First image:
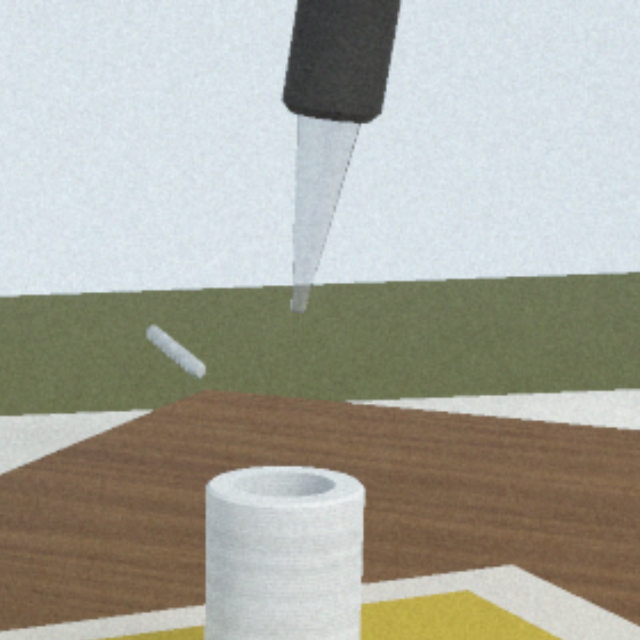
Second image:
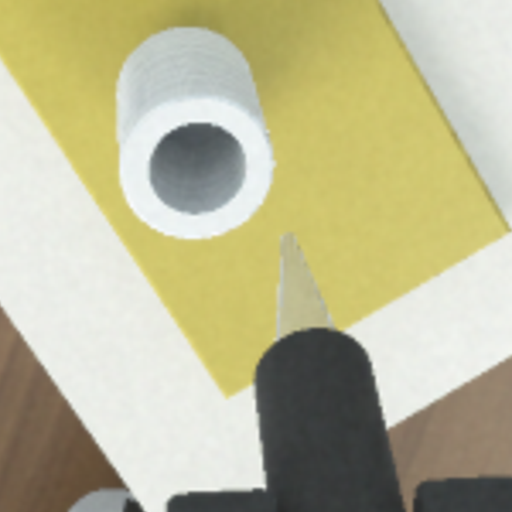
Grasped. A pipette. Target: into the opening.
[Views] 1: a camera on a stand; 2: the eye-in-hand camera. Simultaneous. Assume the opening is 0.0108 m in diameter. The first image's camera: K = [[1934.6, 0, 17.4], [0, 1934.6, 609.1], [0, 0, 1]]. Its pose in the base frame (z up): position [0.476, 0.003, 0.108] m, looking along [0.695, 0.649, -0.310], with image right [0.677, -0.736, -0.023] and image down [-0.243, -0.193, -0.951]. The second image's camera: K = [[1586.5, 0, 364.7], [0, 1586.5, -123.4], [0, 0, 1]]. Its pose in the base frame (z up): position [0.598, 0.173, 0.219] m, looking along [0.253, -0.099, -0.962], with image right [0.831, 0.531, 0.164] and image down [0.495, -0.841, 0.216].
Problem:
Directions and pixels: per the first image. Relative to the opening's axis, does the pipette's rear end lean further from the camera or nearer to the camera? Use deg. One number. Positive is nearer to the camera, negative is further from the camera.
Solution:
1

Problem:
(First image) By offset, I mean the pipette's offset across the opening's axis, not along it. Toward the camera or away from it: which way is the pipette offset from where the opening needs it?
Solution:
Away

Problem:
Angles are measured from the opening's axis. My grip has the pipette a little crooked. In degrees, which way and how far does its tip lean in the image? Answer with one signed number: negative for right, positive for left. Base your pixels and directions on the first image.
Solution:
8°

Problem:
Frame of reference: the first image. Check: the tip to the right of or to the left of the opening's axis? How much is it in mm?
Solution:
right, 1 mm

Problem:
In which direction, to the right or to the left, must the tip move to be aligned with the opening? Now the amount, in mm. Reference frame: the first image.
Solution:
left, 1 mm

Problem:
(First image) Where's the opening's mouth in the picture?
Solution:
(284, 484)

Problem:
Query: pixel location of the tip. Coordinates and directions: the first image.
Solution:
(297, 311)

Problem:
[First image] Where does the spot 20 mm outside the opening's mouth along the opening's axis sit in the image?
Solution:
(288, 297)

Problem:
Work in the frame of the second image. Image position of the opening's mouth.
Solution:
(197, 168)

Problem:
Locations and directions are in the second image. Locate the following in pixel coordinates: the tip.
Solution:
(288, 237)

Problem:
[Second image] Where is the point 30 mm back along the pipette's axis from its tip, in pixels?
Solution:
(324, 442)

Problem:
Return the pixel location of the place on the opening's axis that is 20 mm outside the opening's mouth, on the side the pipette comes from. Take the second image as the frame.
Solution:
(210, 249)

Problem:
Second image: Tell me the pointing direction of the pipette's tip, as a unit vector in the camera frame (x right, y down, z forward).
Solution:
[-0.14, -0.35, 0.93]

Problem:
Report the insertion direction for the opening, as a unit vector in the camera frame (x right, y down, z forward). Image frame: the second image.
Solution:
[-0.16, -0.22, 0.96]

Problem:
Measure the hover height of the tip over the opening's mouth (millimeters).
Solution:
17 mm

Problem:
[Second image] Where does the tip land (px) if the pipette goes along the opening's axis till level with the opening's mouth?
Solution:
(270, 169)

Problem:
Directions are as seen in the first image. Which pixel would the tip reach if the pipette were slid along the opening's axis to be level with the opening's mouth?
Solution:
(294, 466)
